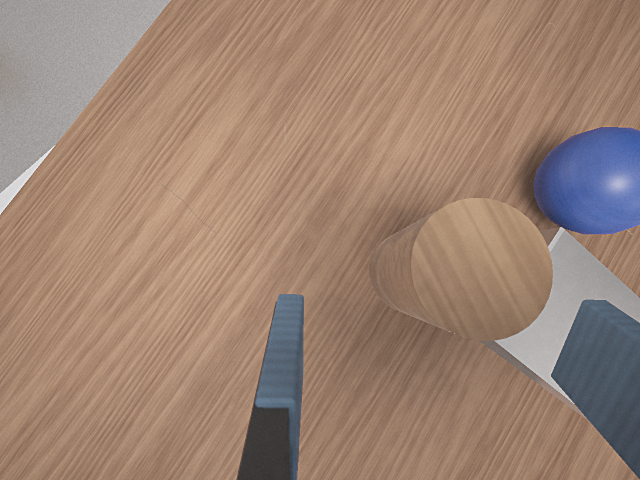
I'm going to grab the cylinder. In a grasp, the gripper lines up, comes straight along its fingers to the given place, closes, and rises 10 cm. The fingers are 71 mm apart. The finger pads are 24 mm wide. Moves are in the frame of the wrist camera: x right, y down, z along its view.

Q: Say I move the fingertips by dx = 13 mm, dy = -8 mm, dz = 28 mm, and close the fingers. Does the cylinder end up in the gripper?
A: Yes.

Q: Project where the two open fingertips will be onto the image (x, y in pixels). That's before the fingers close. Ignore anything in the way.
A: [343, 288] and [537, 291]
